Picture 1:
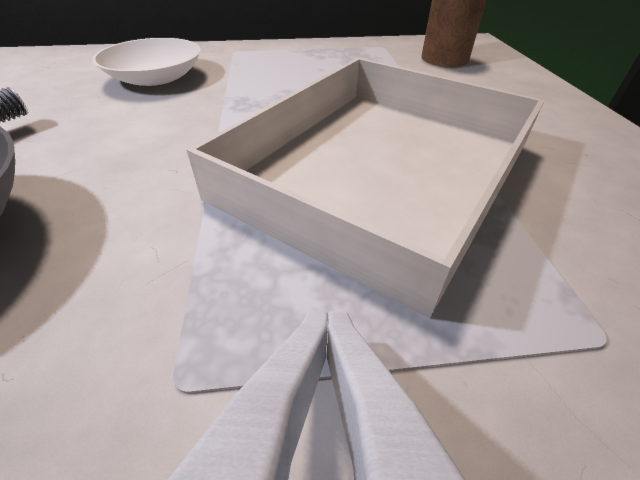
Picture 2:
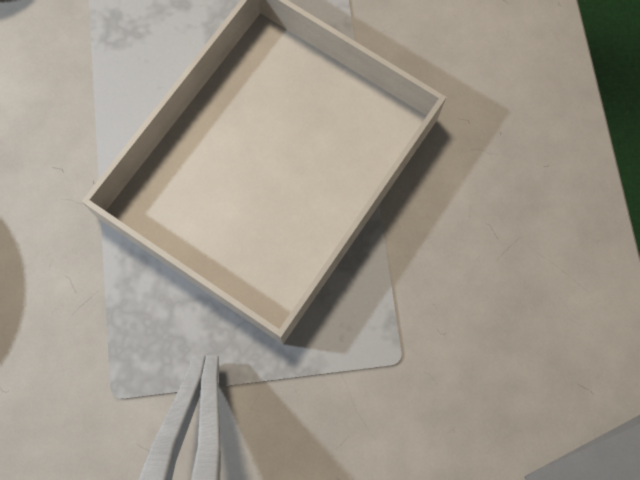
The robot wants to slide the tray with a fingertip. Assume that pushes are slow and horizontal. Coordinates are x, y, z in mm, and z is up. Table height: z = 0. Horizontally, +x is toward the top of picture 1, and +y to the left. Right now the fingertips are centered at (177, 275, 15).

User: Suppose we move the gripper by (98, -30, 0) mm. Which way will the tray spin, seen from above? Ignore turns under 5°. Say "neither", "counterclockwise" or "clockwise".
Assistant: neither

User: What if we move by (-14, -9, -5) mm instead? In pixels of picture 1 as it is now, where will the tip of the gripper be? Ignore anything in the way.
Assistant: (348, 359)

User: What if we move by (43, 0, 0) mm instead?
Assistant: (326, 258)

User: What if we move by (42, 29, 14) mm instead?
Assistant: (270, 242)

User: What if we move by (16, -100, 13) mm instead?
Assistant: (538, 283)
